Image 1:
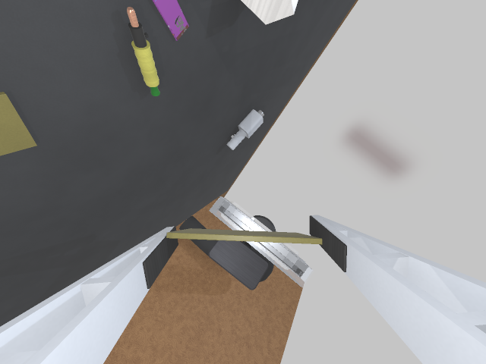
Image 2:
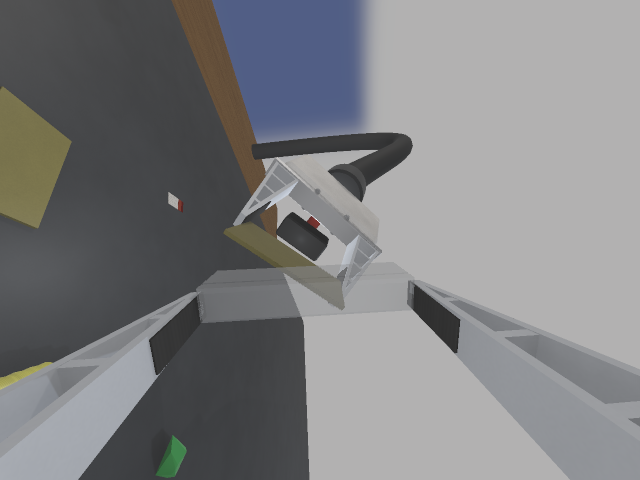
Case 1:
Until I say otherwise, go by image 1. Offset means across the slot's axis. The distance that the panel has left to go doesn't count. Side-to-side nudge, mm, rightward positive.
10 mm
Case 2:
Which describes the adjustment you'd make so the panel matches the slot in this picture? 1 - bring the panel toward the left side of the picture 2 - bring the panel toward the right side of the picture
2
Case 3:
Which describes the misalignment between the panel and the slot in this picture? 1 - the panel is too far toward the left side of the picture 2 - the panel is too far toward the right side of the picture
1
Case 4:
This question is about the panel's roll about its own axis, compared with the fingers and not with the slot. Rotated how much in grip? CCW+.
-7°
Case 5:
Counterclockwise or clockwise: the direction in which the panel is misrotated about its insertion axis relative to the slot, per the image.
counterclockwise
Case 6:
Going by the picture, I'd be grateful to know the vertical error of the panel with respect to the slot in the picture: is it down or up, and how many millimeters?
Up, 5 mm
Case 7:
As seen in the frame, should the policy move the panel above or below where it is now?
Below
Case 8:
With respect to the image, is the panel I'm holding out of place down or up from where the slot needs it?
up
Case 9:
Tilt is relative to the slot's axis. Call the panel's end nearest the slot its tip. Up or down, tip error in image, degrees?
Up 3°
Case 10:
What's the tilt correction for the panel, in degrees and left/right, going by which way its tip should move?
4° right
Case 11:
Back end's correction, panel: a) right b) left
b
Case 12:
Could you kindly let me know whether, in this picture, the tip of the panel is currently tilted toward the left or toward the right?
The tip is tilted toward the left.
